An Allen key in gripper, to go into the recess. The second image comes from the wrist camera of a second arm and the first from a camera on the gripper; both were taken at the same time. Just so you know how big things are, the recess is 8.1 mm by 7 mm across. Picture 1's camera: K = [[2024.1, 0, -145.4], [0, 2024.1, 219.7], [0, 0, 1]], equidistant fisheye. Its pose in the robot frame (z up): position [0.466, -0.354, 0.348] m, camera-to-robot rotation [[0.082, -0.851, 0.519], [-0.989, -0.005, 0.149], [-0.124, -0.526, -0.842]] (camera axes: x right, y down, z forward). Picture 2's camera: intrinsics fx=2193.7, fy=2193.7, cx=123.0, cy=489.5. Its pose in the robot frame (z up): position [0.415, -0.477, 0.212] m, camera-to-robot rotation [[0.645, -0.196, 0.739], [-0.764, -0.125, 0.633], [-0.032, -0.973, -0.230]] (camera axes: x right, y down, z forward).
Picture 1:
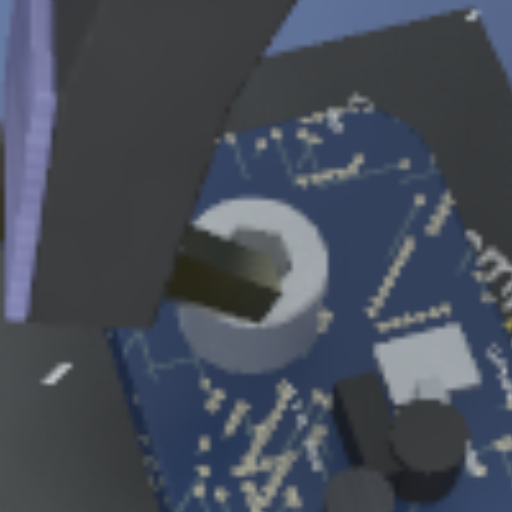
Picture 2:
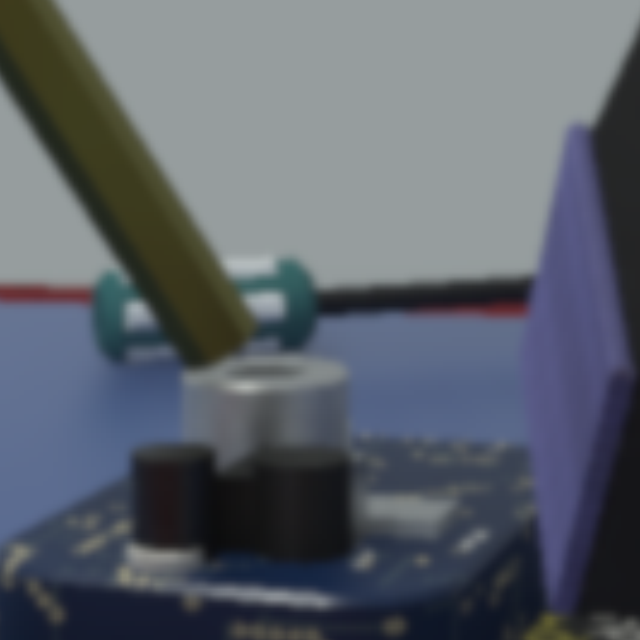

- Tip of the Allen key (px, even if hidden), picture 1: (248, 288)
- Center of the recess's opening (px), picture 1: (253, 258)
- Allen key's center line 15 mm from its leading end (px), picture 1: (193, 268)
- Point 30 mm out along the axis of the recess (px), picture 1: (267, 79)
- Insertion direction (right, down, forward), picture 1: [0.12, 0.53, 0.84]
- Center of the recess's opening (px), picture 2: (265, 370)
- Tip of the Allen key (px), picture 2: (226, 351)
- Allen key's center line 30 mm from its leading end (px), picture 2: (35, 54)
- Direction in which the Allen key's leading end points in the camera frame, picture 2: [0.54, 0.81, 0.23]
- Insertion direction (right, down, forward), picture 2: [0.03, 0.97, 0.23]
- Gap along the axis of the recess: 2 mm
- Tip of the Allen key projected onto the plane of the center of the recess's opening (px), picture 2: (226, 377)
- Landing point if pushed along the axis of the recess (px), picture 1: (247, 300)
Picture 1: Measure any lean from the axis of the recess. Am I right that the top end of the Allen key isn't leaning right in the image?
Yes
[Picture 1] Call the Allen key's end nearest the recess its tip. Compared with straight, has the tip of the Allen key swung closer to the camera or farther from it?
farther
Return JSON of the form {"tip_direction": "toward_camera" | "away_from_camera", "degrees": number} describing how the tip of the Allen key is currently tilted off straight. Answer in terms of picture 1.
{"tip_direction": "away_from_camera", "degrees": 24}
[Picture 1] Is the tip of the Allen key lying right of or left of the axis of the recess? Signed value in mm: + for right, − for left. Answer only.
0
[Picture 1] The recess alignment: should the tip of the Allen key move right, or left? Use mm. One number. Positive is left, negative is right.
0
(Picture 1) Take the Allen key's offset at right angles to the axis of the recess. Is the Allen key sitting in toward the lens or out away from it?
in
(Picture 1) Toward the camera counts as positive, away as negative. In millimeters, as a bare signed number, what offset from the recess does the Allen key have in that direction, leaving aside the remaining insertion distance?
5
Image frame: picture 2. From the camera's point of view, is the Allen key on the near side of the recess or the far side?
The near side.
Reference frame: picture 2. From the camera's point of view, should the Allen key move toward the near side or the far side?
Toward the far side.
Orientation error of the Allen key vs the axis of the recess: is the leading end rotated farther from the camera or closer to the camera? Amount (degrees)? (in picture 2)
Farther, 4°
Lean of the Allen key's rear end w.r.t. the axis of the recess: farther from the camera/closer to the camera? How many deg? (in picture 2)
Closer, 4°
